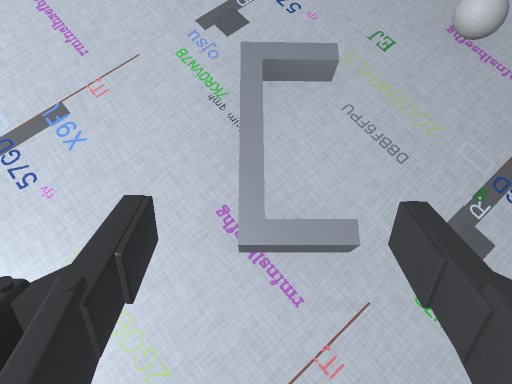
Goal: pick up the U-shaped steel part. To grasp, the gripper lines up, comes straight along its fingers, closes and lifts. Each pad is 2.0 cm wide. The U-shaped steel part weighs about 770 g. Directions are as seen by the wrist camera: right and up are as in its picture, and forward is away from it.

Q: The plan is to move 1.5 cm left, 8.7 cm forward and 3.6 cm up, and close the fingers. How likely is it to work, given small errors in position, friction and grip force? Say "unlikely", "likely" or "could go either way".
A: could go either way

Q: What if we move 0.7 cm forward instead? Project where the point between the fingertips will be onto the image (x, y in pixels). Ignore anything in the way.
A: (274, 219)

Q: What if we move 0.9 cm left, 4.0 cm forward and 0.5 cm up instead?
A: (253, 203)

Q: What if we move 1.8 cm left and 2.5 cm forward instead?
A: (232, 216)

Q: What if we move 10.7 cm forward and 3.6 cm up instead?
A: (266, 156)
